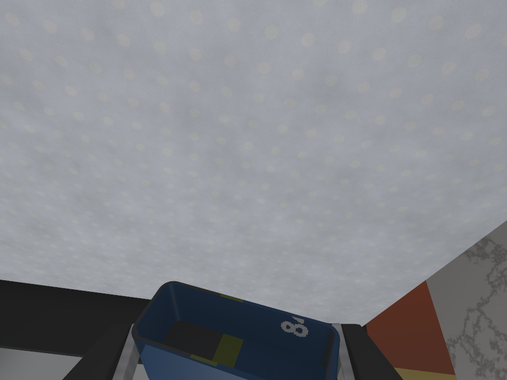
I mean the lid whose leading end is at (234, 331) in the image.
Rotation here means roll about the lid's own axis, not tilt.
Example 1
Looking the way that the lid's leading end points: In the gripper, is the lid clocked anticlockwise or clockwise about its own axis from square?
anticlockwise
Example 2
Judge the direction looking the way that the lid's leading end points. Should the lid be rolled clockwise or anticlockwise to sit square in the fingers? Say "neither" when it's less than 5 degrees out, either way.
clockwise
